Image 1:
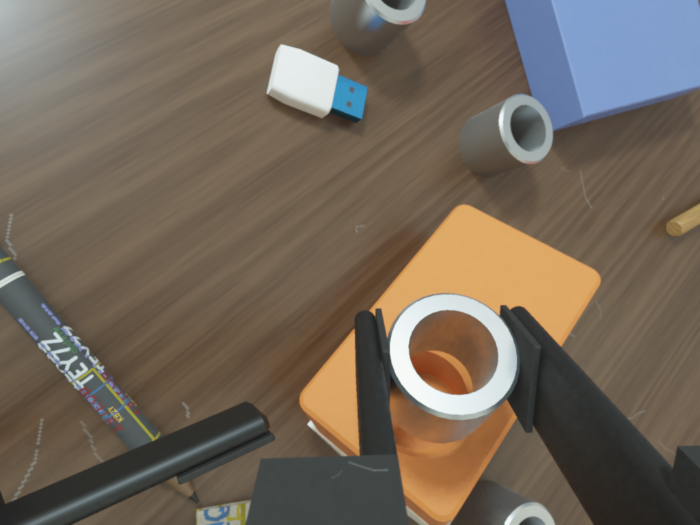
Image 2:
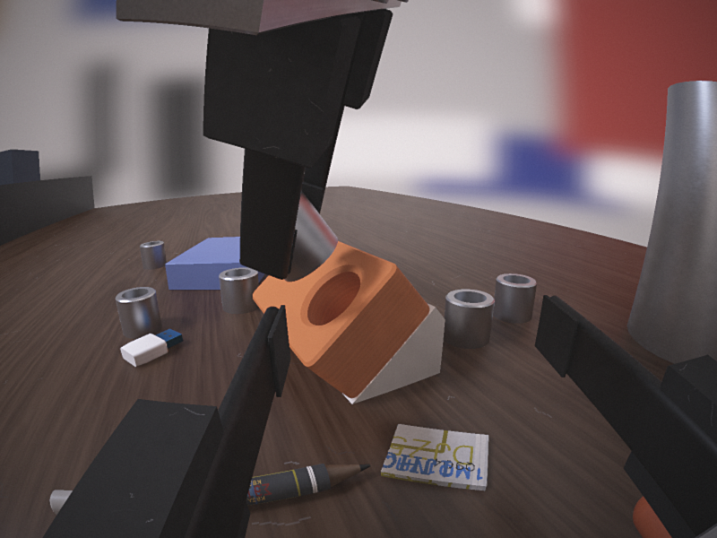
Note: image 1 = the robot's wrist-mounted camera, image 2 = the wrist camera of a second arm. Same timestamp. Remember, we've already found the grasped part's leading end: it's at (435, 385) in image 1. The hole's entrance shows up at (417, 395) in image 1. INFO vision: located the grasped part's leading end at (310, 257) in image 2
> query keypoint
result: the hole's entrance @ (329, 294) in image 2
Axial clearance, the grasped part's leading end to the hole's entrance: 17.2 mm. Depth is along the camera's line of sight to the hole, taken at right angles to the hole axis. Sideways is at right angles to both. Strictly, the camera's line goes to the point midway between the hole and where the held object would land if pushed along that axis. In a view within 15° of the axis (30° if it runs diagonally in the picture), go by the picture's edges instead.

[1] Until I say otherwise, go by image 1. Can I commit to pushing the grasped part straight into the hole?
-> No. Tilt the grasped part's back end 6° left, pivoting on its leading end. Shift the grasped part 4.1 mm left and 2.2 mm away from the camera. Then guide it straight in.
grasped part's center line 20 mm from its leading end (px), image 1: (450, 356)
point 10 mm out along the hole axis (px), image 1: (418, 383)
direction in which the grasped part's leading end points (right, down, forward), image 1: [0.01, 0.51, 0.86]
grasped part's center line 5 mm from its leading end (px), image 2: (301, 247)
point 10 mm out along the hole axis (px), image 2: (313, 278)
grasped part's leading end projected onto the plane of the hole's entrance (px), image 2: (337, 285)
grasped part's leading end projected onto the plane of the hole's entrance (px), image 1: (432, 405)
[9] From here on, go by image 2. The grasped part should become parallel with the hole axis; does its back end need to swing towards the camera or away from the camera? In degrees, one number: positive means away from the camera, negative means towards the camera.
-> -3
